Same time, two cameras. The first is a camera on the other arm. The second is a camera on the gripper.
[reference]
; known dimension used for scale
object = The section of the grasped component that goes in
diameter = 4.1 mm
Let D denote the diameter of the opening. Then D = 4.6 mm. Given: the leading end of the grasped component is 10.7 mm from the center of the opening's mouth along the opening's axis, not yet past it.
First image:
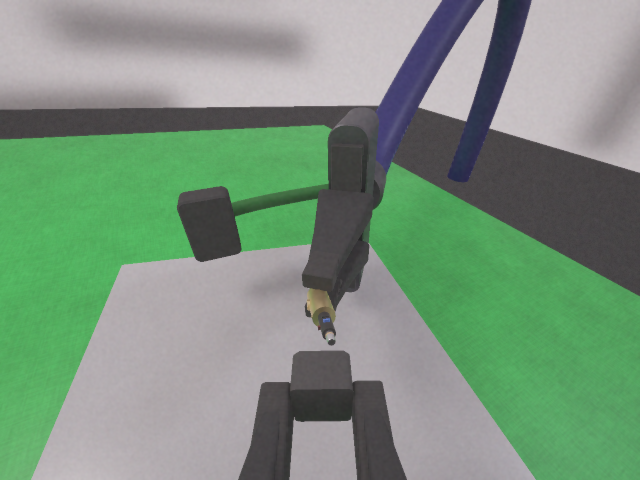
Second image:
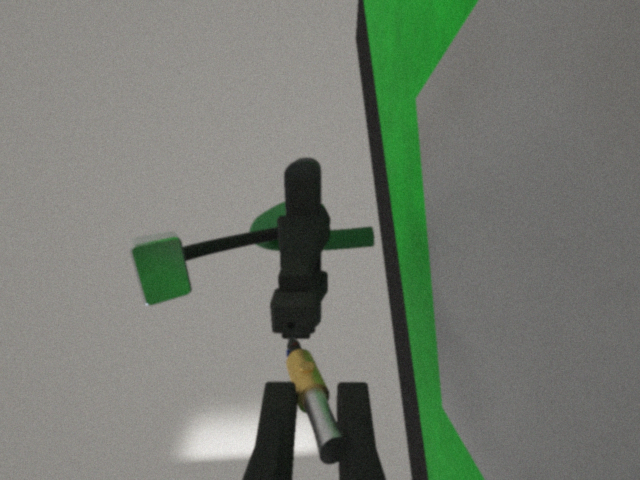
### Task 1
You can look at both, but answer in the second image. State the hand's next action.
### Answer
Swing the grasped component's rear end 16 deg to the left and 13 deg away from the viewer, pivoting on its leading end. Move the grasped component 1.2 mm to the left. Then push it straight in.
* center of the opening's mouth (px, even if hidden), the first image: (331,363)
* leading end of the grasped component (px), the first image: (331,342)
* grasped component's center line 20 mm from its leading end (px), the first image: (324,317)
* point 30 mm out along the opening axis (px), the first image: (329,307)
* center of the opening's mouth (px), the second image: (291,325)
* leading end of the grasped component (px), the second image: (291,339)
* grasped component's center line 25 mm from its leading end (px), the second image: (301,367)
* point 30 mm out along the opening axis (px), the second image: (283,366)
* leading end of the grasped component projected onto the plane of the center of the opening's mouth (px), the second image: (293,326)
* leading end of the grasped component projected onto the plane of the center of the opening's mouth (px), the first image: (332,365)
